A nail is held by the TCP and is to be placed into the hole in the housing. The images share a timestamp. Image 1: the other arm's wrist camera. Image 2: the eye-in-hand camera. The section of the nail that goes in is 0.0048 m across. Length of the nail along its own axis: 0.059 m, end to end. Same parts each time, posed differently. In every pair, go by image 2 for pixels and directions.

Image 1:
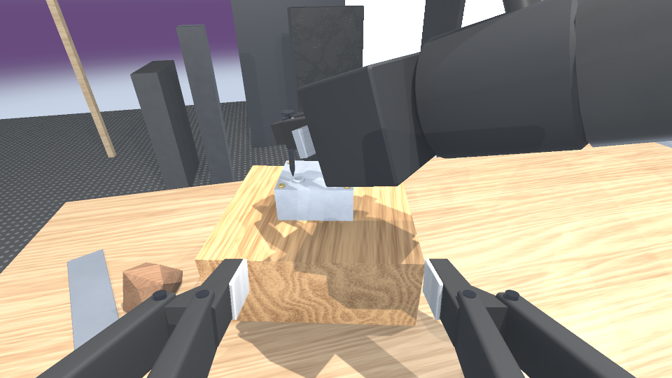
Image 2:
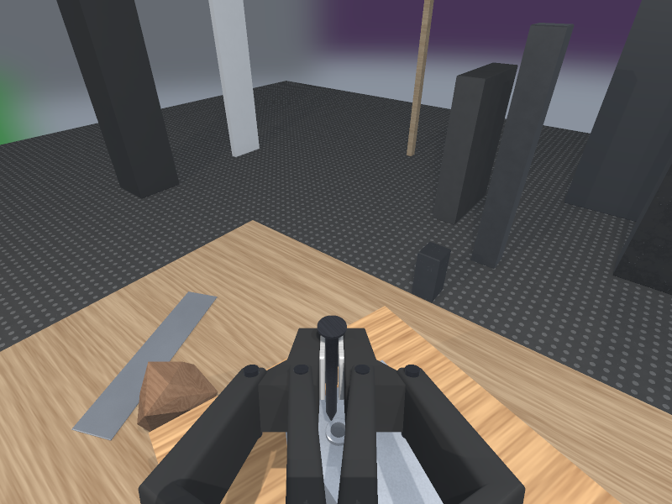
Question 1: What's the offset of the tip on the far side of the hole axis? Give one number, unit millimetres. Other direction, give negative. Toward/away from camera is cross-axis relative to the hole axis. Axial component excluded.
3.0
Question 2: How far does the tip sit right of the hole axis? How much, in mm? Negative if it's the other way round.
-3.2
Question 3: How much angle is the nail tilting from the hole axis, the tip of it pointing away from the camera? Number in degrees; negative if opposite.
0
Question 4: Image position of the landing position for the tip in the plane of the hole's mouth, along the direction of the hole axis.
(331, 423)

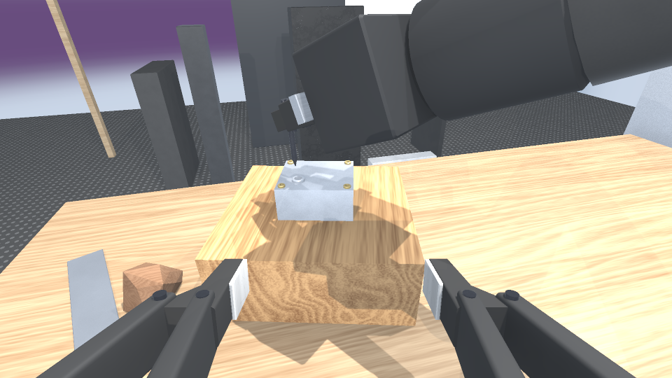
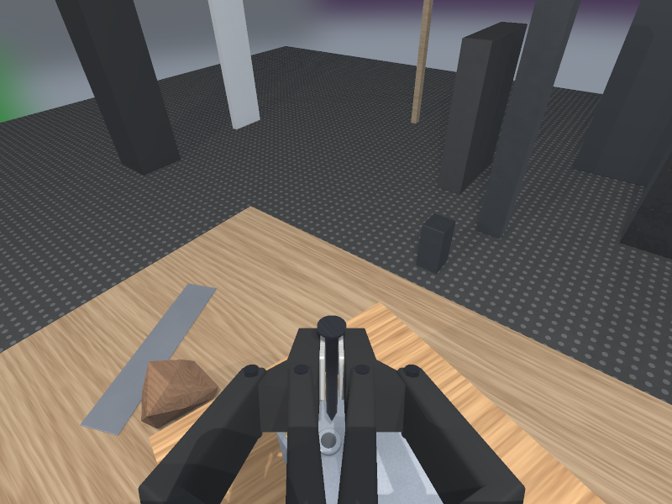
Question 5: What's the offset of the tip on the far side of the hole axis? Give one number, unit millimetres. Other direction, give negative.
3.9
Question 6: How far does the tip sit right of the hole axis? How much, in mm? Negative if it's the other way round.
2.0
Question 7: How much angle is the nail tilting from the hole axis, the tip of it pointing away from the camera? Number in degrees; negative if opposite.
-4
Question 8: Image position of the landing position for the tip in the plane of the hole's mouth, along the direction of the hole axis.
(332, 431)

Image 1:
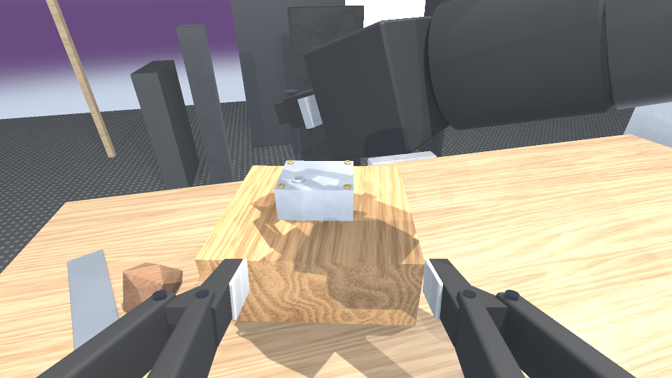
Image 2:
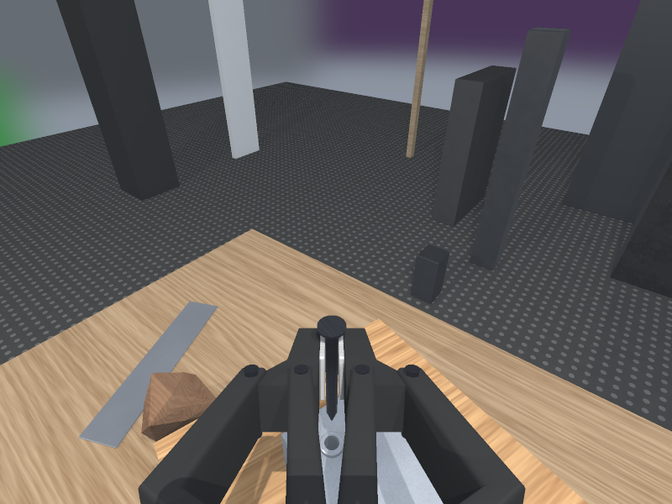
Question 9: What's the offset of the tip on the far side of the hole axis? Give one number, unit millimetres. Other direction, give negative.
0.0
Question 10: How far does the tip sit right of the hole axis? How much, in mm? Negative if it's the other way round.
0.0
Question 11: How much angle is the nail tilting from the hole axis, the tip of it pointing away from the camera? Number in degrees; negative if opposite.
0
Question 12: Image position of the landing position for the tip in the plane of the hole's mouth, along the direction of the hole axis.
(331, 442)

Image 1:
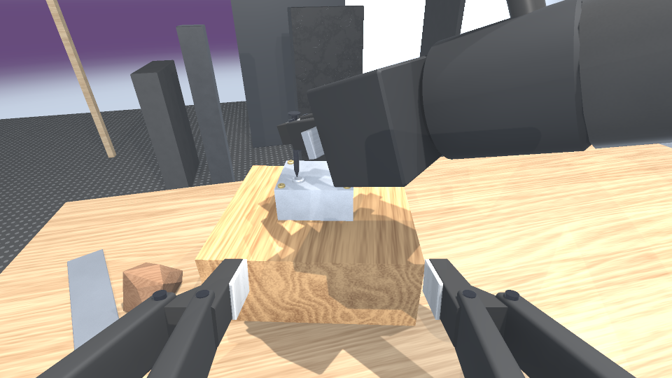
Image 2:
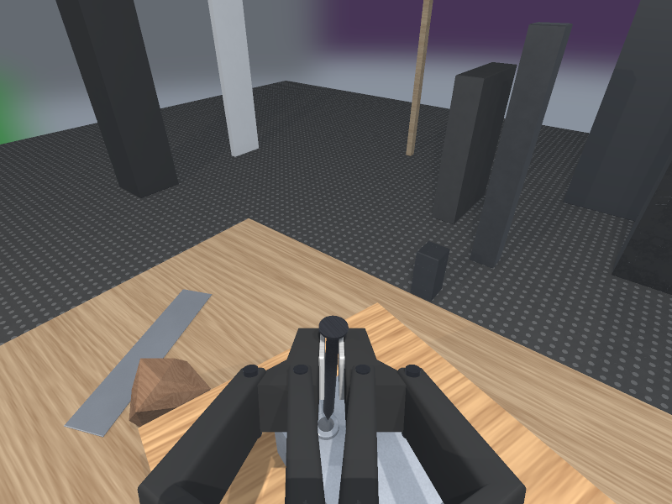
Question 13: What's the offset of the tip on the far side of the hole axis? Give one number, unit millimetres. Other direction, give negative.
2.2
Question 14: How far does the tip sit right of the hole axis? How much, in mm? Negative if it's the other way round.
0.8
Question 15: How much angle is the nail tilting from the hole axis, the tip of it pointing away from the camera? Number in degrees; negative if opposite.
1
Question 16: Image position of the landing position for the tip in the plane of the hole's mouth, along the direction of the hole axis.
(327, 419)

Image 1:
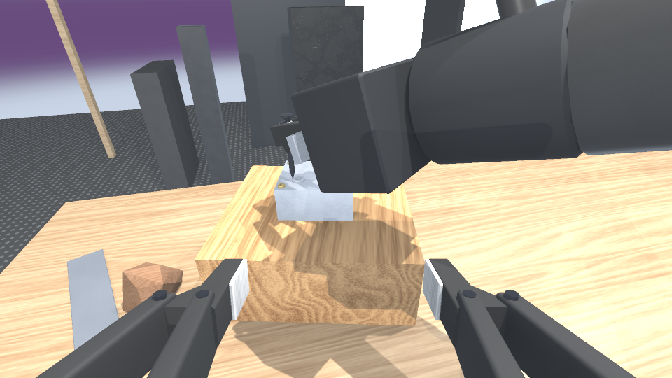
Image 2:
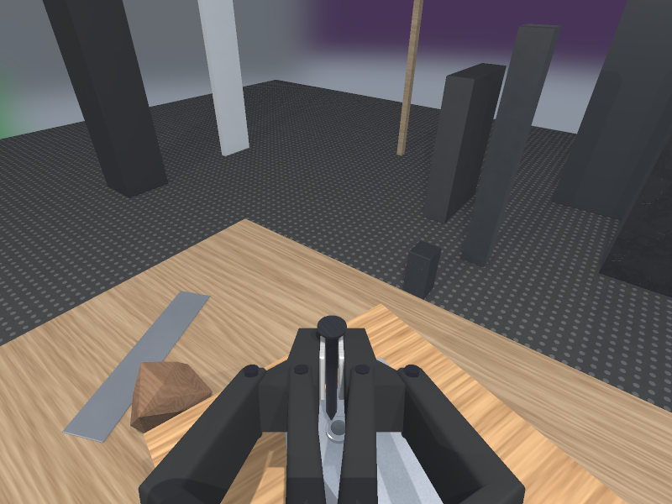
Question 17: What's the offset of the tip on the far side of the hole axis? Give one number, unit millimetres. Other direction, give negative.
3.3
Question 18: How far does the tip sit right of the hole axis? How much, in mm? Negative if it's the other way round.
-3.3
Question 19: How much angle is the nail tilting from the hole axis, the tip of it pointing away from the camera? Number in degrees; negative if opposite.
0
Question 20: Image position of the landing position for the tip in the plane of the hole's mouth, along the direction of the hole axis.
(331, 420)

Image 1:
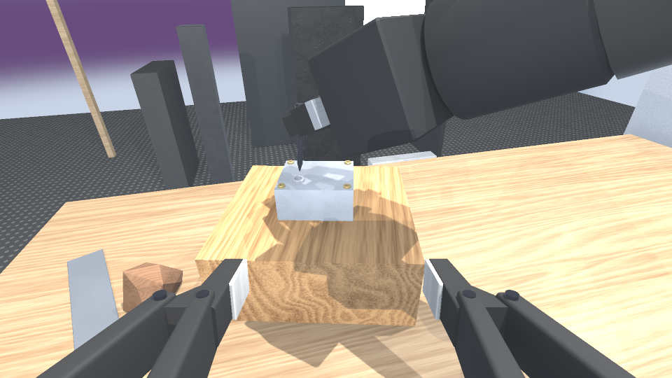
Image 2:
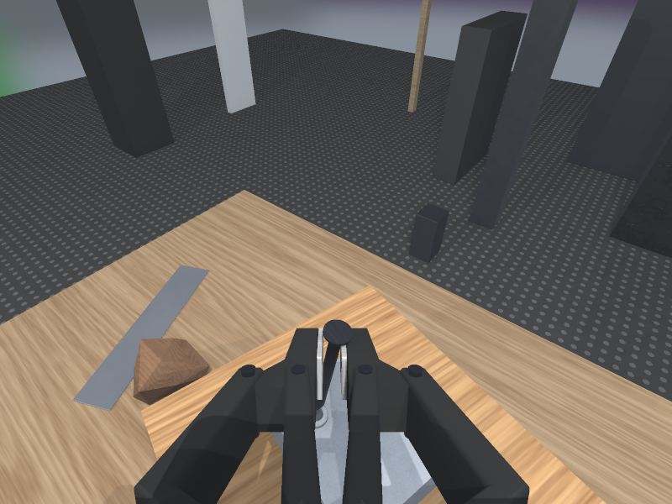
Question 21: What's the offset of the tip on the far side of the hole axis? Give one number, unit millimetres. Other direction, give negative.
-1.6
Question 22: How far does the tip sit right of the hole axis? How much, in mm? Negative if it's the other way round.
0.8
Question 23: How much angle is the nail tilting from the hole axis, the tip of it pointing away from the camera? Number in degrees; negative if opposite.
1
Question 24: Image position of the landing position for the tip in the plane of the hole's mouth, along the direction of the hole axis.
(317, 417)
